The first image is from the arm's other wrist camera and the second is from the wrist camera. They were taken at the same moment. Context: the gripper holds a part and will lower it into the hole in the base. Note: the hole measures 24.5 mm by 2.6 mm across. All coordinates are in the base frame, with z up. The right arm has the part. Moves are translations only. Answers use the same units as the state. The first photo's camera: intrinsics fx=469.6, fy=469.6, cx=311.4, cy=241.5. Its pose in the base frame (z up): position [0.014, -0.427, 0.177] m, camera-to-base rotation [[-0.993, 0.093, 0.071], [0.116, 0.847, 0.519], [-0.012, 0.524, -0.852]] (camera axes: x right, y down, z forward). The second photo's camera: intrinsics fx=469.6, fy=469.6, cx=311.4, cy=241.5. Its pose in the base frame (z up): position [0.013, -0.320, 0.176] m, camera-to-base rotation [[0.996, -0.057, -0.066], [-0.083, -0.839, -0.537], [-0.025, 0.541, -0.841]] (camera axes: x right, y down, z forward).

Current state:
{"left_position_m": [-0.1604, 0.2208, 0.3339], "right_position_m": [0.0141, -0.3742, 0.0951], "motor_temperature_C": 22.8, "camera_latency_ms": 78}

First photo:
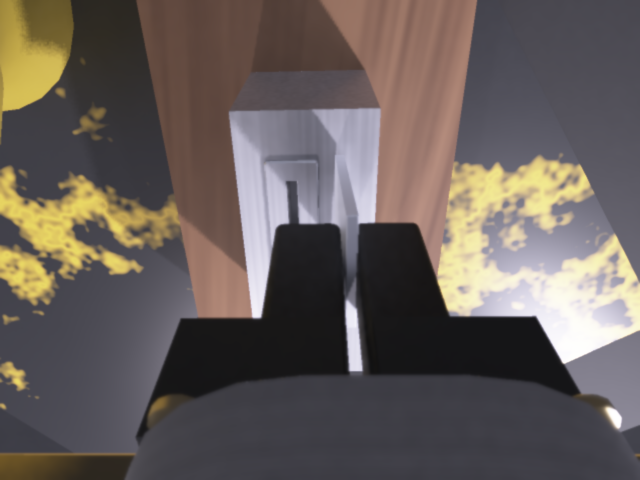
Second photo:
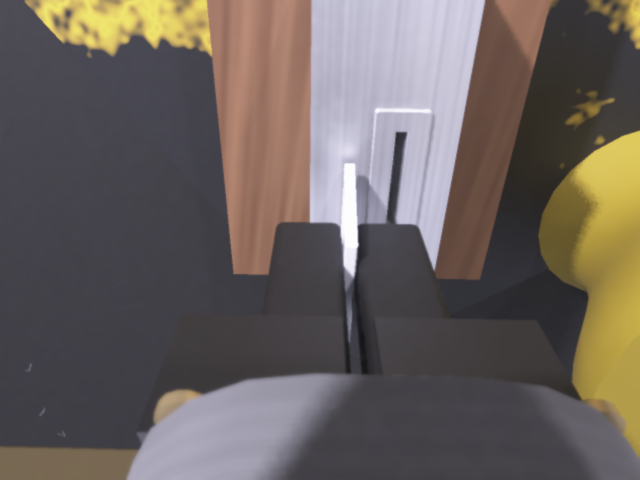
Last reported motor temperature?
22.8 C
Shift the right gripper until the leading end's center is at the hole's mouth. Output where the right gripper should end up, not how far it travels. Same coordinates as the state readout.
[0.0259, -0.3685, 0.0944]
